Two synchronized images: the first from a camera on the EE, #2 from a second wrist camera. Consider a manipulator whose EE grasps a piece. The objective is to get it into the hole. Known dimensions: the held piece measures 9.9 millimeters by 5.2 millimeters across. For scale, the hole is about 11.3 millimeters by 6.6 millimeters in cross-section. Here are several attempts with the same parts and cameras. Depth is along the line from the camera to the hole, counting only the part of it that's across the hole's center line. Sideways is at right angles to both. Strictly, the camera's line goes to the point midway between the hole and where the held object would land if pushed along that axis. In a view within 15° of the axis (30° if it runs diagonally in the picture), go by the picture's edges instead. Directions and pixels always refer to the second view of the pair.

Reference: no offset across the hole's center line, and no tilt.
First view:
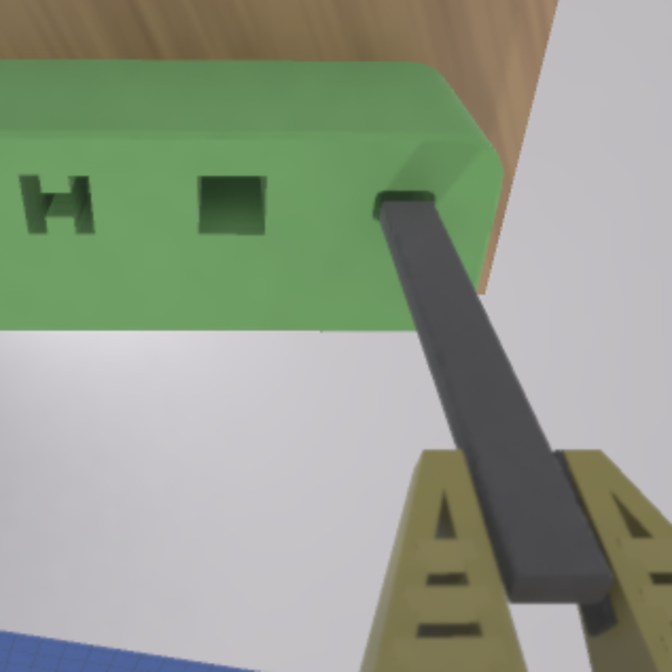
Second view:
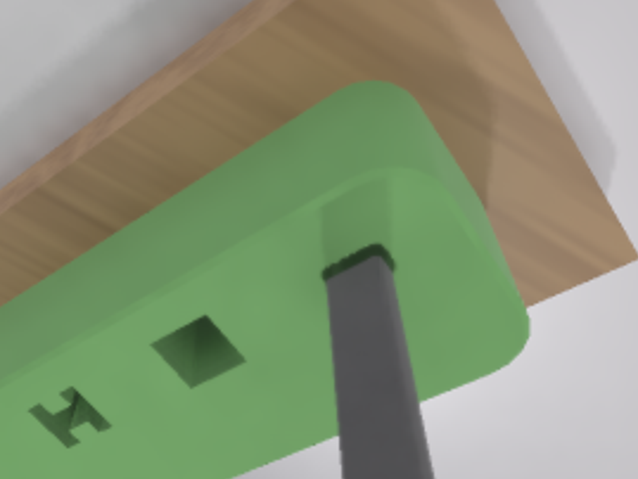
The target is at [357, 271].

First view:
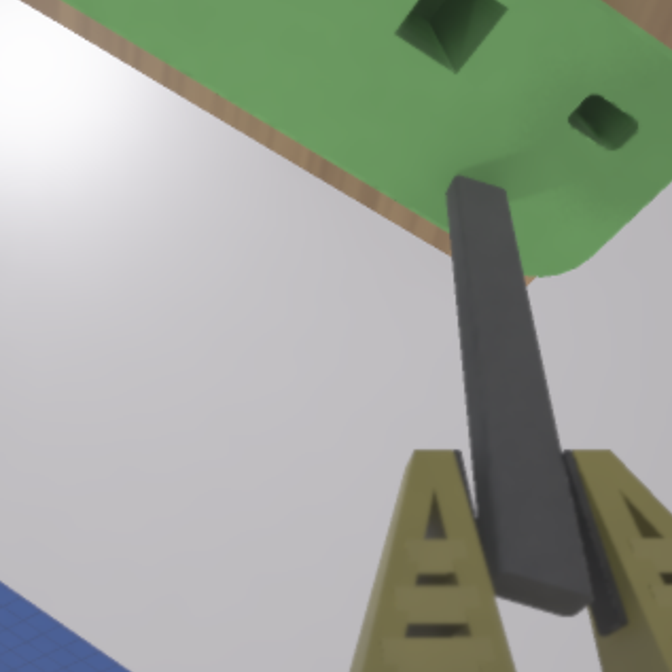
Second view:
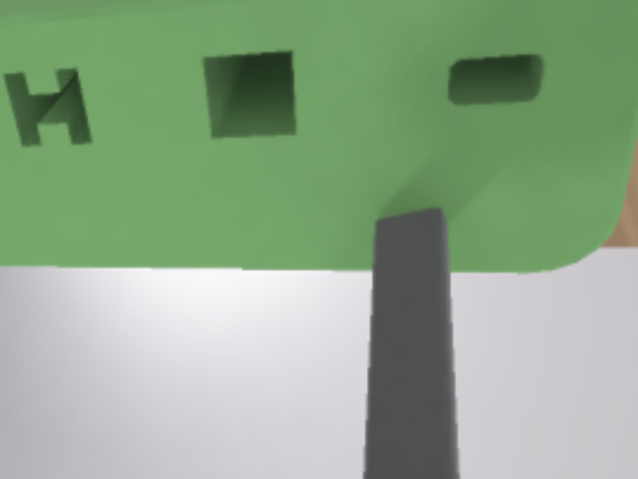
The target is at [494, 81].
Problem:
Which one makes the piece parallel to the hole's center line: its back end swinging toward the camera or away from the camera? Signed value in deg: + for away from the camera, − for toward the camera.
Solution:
-9

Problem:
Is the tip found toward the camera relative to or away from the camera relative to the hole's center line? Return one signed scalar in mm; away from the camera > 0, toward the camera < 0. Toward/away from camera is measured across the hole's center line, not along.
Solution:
20.4

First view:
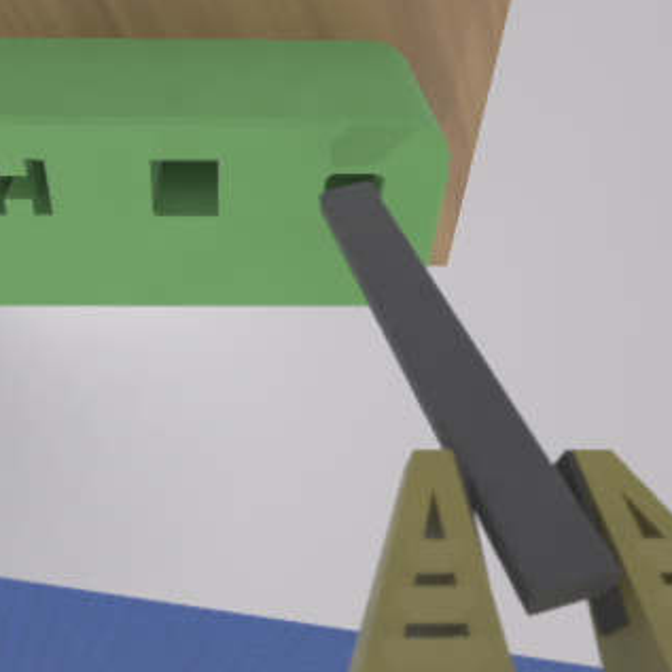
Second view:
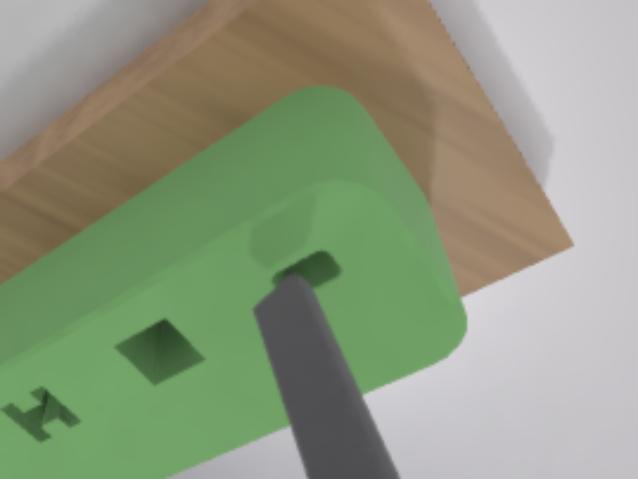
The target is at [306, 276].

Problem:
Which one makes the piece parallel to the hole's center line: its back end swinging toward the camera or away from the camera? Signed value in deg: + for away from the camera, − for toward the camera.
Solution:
5

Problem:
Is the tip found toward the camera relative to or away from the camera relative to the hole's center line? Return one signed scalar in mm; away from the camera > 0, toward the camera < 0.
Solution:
-1.7

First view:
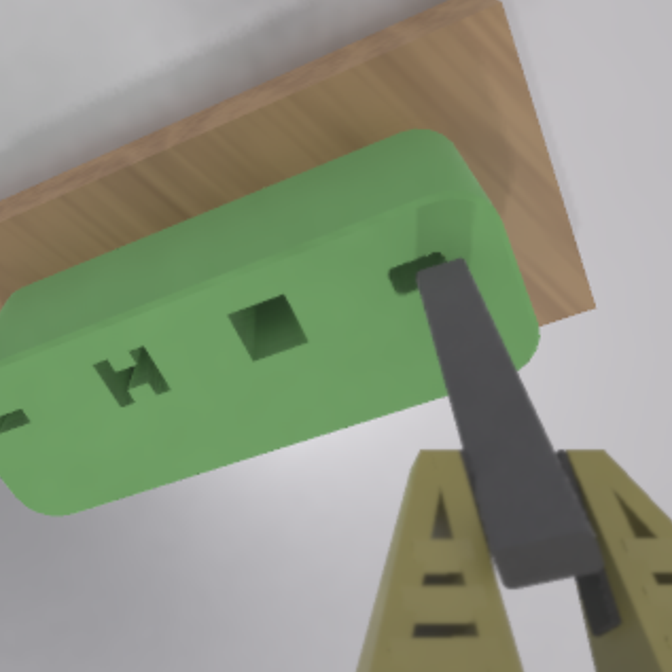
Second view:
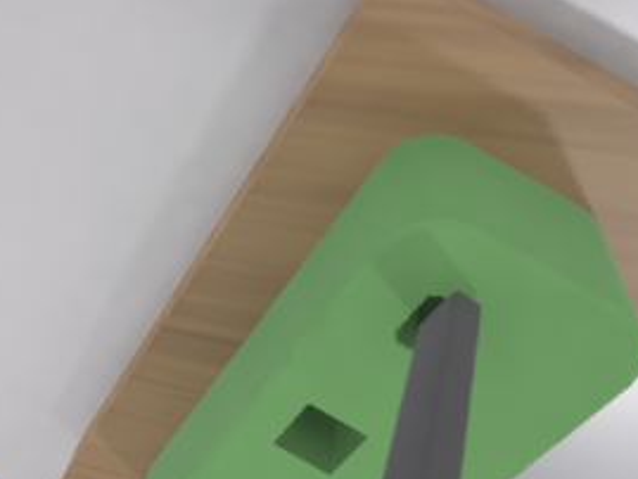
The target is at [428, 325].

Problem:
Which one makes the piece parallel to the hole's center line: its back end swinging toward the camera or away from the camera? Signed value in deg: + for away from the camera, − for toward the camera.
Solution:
5

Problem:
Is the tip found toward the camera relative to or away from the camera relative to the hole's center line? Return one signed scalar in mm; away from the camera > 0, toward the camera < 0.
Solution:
-2.6

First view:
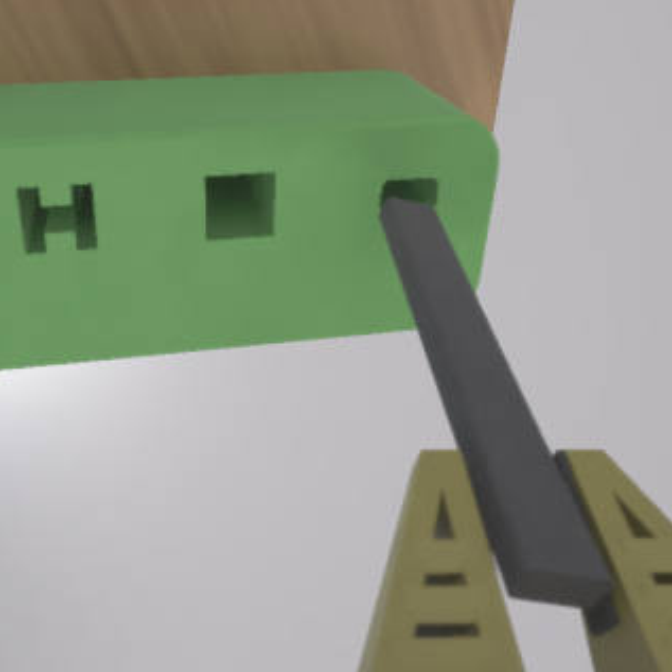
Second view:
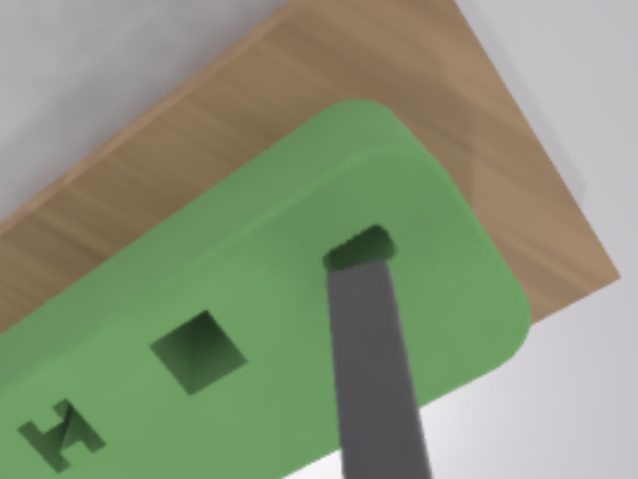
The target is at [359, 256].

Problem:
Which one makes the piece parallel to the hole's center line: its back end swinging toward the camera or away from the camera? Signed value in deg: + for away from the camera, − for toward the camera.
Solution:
-9

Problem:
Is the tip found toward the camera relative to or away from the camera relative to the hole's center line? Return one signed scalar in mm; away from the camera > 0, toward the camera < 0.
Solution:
2.3
